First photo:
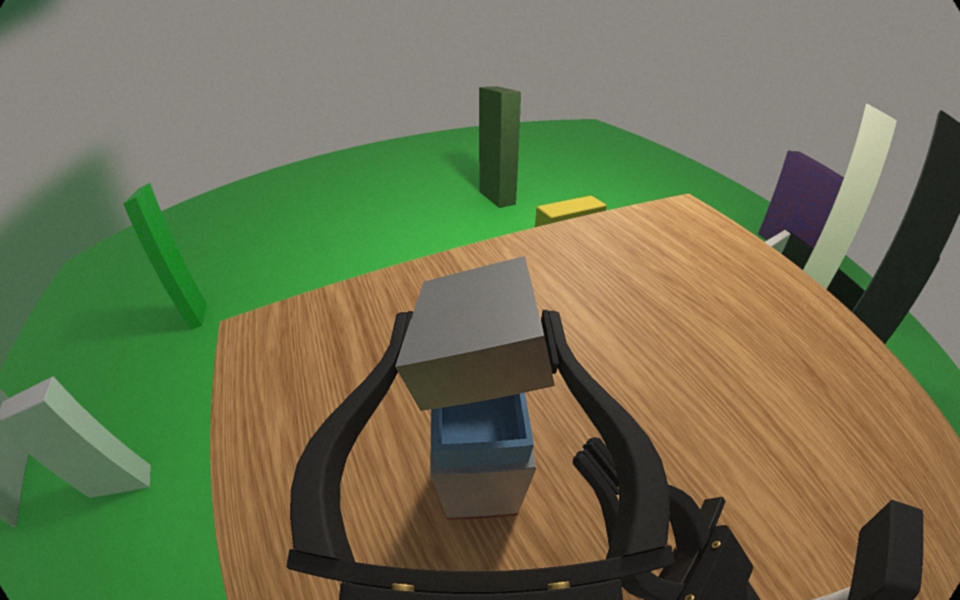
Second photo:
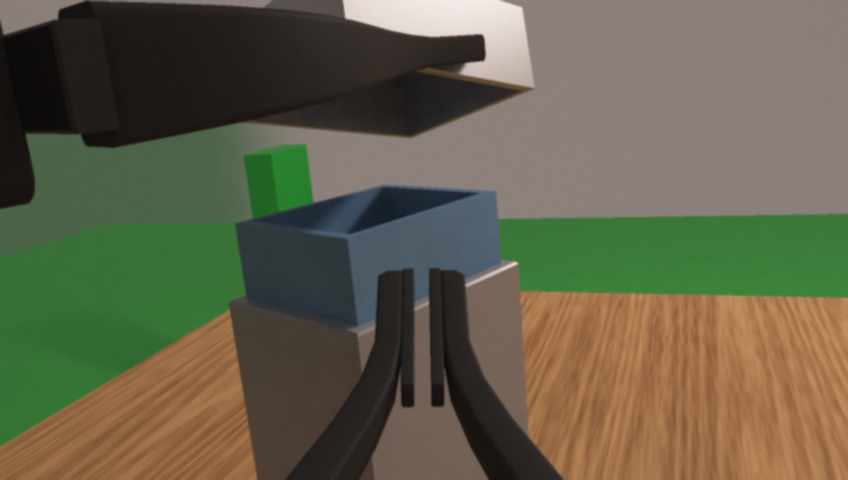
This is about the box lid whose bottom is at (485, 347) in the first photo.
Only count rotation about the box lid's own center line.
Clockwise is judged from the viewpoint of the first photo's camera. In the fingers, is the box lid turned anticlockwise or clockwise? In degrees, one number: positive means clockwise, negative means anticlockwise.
2
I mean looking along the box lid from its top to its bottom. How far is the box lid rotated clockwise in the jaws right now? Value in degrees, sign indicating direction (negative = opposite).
2
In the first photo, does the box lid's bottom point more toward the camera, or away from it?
away
